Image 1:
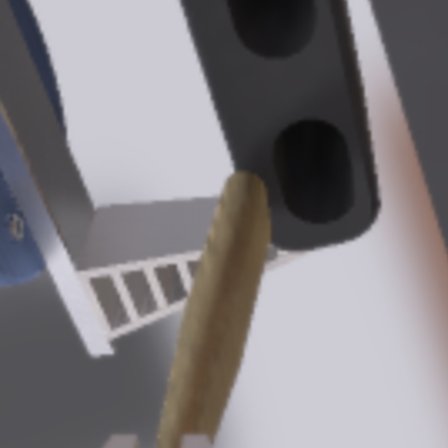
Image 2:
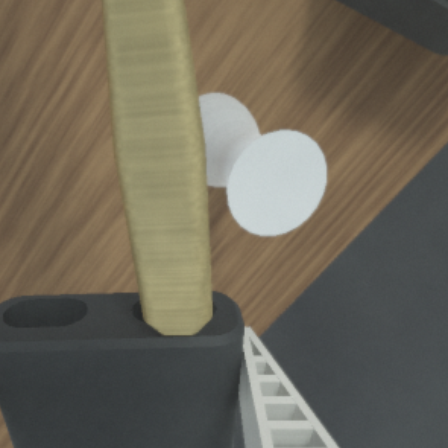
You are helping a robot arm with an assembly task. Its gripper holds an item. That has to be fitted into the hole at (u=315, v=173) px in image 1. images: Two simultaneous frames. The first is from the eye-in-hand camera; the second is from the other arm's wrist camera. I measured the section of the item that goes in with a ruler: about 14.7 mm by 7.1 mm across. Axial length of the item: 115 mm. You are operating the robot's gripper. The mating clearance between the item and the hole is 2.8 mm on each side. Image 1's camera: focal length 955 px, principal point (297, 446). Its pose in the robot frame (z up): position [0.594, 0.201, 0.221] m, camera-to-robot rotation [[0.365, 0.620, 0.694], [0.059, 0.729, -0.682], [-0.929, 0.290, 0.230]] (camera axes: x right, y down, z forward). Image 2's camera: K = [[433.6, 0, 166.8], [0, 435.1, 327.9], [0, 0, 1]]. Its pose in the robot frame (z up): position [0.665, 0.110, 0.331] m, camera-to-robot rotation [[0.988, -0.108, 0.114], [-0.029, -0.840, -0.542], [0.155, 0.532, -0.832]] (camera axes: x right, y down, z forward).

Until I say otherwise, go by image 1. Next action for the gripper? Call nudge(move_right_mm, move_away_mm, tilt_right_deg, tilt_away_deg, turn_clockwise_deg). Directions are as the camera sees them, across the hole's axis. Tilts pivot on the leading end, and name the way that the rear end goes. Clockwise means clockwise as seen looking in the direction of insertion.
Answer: nudge(10.9, -3.3, 8, 3, -7)
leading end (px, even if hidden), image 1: (251, 199)
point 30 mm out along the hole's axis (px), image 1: (322, 284)
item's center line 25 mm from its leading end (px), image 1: (227, 284)
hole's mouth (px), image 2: (173, 308)
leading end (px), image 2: (179, 328)
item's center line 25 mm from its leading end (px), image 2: (167, 224)
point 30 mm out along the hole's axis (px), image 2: (171, 182)
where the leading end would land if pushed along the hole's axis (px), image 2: (179, 336)
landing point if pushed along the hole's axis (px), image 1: (251, 192)
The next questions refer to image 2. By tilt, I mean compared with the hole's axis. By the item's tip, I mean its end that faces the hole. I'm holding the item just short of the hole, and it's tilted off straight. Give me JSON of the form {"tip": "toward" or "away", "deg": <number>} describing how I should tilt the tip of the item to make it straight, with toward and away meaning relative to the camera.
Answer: {"tip": "toward", "deg": 7.0}
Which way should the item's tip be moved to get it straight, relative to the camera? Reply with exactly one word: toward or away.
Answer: toward
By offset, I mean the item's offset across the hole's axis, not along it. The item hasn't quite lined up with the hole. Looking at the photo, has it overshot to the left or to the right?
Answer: It has overshot to the right.
